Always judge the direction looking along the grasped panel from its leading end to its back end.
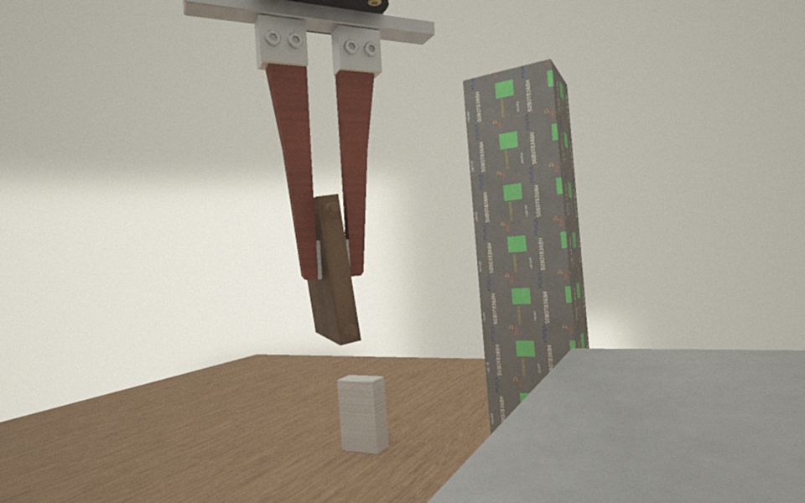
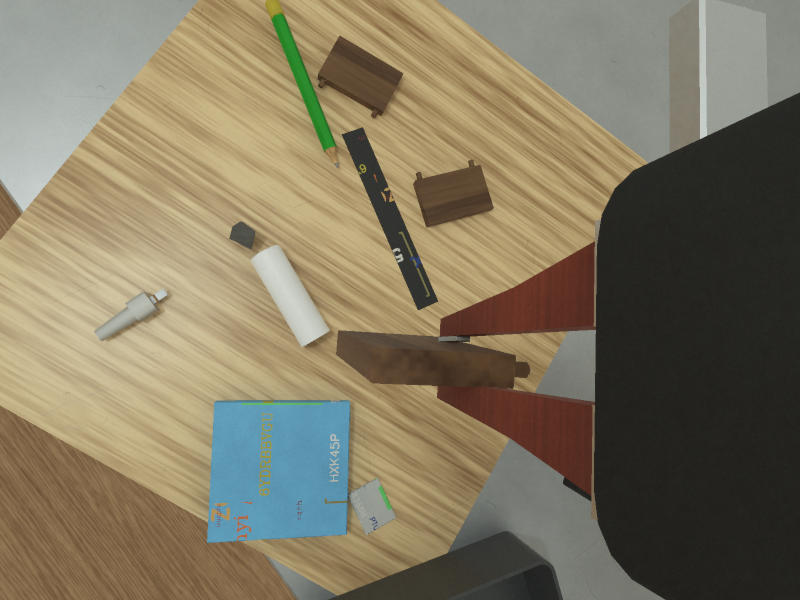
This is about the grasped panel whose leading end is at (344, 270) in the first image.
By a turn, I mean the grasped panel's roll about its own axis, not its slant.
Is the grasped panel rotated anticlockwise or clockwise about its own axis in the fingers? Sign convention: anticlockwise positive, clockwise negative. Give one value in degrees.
+6
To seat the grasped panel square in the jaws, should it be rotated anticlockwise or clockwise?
Clockwise
